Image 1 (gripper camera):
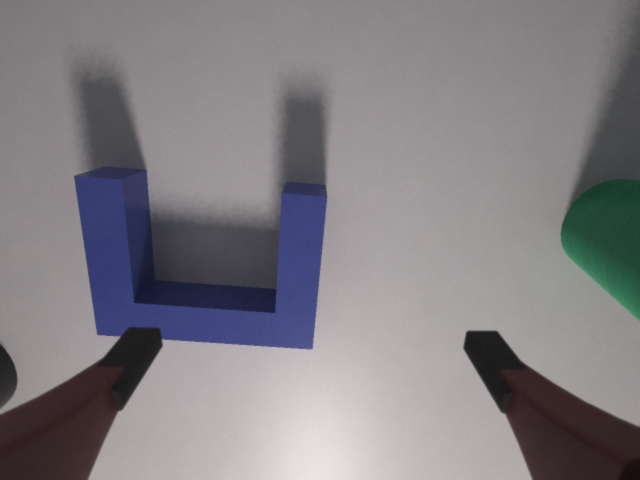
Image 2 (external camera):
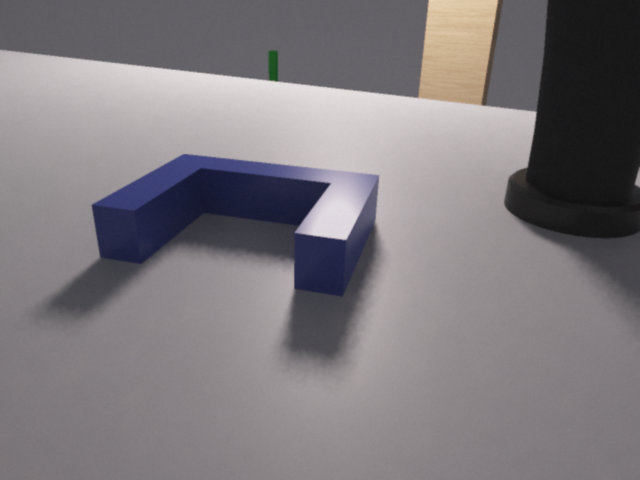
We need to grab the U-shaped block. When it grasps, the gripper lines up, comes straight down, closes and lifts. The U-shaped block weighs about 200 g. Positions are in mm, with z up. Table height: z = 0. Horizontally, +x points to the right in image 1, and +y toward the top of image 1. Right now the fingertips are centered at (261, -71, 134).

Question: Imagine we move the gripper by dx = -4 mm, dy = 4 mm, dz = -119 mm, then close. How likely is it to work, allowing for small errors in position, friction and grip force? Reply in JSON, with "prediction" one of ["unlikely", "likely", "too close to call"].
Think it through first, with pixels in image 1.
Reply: Open fingertips: (231, 213) and (383, 215)
Their height above the table: 15 mm
Way in: clear.
The fingers overlap it by 16 mm from their tips.
Width at the pads: 25 mm
Once gripped, the pads press on it about 5° from head-on.
Weight: about 200 g
Center of mass: (211, 276), 72 mm horizontally from the middle of where it's gripped
The pads can hold that.
Answer: {"prediction": "likely"}

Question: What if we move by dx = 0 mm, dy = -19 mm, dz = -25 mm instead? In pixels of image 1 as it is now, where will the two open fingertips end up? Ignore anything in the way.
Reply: (195, 340) and (433, 342)

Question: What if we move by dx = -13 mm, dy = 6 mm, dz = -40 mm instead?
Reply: (167, 265) and (397, 268)
